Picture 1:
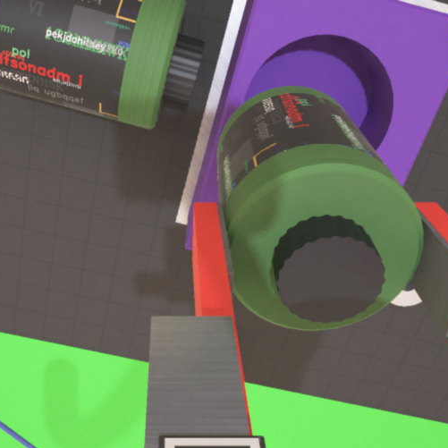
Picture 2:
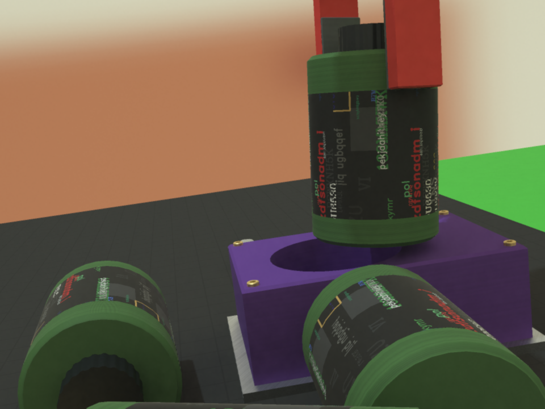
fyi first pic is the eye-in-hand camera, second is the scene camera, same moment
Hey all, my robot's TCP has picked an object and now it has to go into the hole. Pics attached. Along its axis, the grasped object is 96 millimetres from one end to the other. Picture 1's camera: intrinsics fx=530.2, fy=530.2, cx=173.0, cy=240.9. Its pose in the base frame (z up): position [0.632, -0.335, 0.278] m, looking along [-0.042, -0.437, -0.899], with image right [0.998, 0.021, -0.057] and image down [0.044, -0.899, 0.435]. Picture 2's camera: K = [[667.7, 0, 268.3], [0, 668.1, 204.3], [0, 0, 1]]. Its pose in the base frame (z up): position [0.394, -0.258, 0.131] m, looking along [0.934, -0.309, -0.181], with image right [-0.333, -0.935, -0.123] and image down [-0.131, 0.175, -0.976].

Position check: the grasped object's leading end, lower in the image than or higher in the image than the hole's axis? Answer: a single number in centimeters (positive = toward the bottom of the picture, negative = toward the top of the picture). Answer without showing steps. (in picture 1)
1.53
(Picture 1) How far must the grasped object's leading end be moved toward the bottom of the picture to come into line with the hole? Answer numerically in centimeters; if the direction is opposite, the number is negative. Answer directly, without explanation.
-1.53
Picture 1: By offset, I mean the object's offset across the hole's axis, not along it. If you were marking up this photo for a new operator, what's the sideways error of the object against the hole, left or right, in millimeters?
Left, 13.0 mm
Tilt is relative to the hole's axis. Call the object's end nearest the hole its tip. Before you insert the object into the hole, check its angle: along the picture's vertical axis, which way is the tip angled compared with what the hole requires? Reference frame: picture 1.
Up
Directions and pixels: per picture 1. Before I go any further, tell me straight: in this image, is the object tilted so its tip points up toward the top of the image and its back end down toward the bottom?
Yes
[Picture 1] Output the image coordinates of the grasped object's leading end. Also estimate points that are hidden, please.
(284, 153)
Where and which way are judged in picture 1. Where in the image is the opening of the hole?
(316, 113)
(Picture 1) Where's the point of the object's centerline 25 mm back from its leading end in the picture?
(293, 176)
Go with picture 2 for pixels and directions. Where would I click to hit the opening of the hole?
(335, 251)
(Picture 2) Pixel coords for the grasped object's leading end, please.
(374, 235)
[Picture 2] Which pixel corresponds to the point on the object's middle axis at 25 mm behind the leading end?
(373, 182)
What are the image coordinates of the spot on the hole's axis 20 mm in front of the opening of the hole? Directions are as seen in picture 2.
(330, 211)
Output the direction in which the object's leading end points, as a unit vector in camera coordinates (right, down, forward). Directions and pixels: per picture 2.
[0.04, 0.99, 0.14]
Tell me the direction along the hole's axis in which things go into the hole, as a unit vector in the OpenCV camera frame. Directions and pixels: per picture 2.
[0.12, 0.98, 0.18]
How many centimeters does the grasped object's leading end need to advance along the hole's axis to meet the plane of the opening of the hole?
0.73 cm
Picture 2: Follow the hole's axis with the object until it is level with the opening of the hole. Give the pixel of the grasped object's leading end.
(376, 250)
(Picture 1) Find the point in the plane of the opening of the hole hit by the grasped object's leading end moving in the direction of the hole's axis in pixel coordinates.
(282, 148)
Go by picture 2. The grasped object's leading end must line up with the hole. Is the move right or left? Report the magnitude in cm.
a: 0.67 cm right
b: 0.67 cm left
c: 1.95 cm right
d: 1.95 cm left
d
